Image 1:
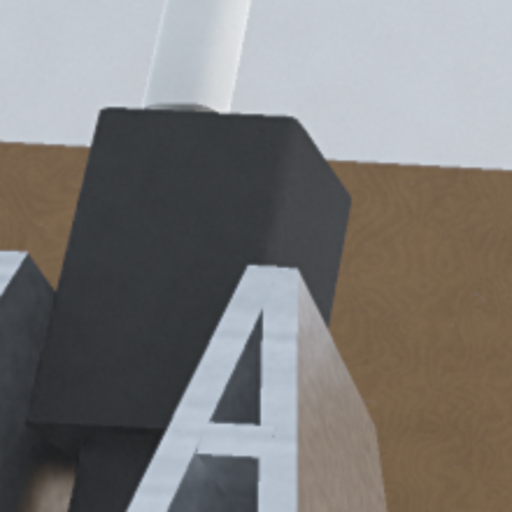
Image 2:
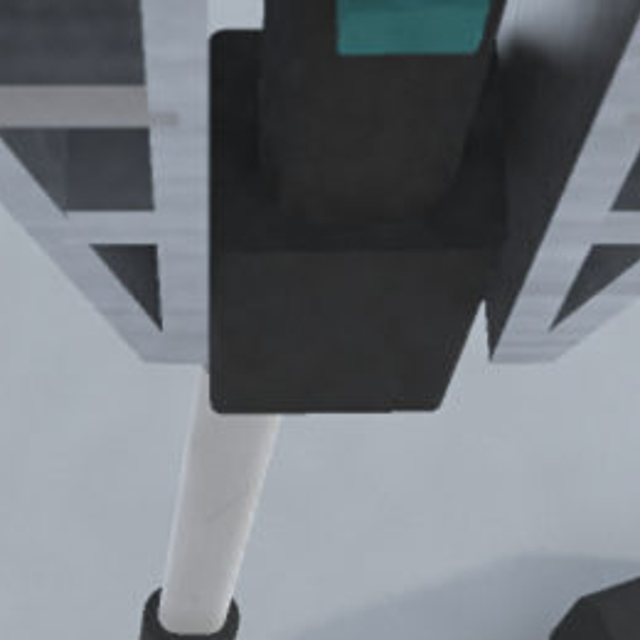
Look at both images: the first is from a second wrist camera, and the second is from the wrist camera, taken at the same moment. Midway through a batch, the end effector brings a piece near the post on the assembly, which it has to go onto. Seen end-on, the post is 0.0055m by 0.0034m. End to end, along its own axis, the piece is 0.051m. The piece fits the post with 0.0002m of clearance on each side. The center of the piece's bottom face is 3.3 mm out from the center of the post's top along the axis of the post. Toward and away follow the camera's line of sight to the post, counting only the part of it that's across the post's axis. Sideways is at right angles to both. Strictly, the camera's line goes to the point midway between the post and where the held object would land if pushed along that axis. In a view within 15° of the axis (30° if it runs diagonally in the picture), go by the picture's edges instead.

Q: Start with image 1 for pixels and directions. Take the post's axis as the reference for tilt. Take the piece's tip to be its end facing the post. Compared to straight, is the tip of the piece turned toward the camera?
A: Yes

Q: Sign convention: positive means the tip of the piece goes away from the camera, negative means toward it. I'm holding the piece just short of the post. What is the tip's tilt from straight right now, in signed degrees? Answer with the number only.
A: -9

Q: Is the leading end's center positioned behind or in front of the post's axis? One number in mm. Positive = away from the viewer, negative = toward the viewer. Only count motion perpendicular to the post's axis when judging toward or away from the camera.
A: -2.3

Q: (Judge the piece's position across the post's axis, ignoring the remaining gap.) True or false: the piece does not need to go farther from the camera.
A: False

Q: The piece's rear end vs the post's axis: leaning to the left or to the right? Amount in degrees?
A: Left, 1 degree

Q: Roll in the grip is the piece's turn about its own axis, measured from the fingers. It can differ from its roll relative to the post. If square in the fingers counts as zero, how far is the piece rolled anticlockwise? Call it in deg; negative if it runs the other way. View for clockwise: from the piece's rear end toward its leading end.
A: 1

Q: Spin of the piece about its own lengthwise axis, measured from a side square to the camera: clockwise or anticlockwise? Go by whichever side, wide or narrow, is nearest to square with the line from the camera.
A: Anticlockwise
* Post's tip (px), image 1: (183, 120)
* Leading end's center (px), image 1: (231, 153)
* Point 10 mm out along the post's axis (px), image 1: (158, 242)
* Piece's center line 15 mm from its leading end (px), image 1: (188, 360)
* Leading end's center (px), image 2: (323, 324)
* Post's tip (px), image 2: (248, 358)
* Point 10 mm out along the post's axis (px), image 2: (268, 266)
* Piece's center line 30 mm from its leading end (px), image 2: (373, 35)
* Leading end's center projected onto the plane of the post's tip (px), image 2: (314, 352)
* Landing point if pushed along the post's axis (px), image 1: (239, 114)
